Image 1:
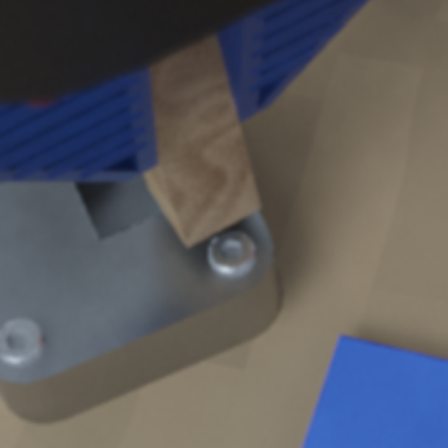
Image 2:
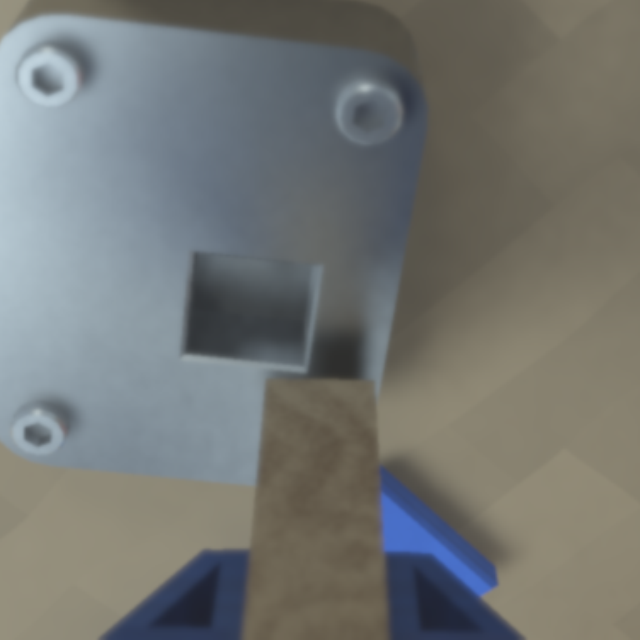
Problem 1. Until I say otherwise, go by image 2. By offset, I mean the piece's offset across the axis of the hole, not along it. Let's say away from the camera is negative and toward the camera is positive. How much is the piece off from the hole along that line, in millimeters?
-9.6 mm
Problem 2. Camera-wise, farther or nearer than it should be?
Farther
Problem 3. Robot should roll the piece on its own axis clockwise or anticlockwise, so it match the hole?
clockwise
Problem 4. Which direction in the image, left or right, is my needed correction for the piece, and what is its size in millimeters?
Left, 7.3 mm
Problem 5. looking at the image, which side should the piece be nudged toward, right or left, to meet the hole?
left
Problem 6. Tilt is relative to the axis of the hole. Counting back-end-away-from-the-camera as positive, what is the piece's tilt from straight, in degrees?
-2 degrees
